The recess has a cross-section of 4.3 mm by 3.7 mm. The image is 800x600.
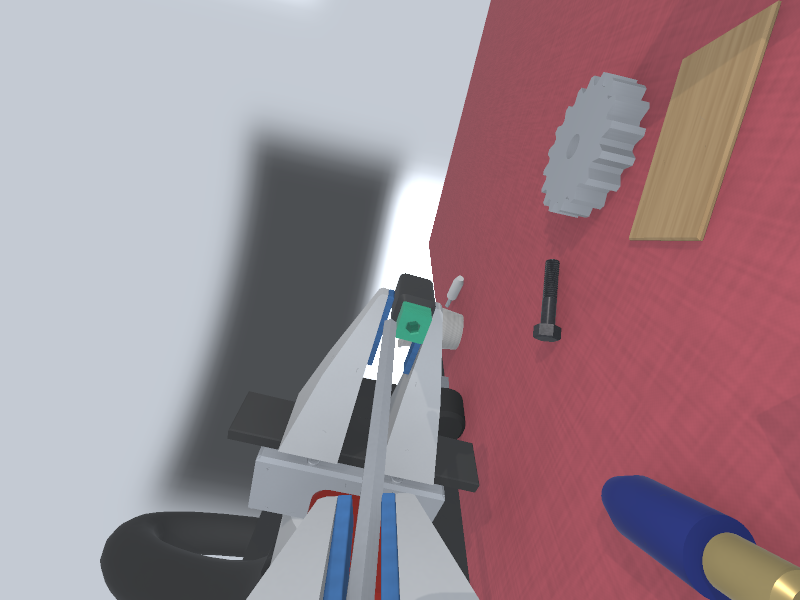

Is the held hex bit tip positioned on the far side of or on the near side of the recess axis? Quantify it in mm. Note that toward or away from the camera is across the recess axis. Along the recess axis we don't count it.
Near side, 3.1 mm

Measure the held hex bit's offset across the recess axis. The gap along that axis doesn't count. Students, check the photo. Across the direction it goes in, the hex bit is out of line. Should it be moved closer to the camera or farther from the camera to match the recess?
Farther

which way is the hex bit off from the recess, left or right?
left

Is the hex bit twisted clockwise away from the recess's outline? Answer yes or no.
No

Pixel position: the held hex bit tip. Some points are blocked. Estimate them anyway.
(390, 324)

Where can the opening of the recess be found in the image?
(413, 328)

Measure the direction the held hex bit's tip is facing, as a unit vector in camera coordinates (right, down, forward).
[0.04, -0.46, 0.89]

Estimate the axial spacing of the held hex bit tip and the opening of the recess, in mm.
3.2 mm

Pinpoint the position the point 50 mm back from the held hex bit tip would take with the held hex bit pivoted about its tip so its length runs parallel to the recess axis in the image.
(376, 491)

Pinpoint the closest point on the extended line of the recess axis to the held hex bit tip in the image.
(413, 334)

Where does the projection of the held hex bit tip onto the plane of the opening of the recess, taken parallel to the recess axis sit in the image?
(390, 318)
